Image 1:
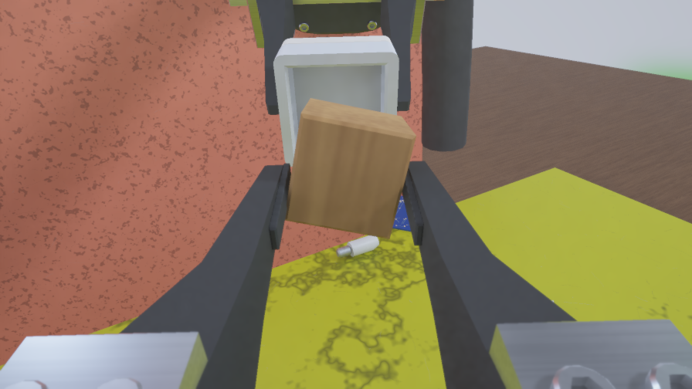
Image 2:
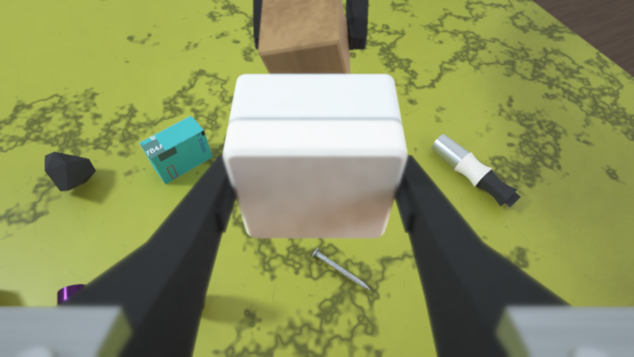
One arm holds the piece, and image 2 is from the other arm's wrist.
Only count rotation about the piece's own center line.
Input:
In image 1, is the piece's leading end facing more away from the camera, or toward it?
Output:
away

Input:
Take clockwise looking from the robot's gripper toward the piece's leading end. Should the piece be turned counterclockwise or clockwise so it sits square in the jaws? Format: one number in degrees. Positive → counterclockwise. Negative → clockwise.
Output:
+13

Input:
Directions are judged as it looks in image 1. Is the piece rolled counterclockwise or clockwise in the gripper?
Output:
clockwise
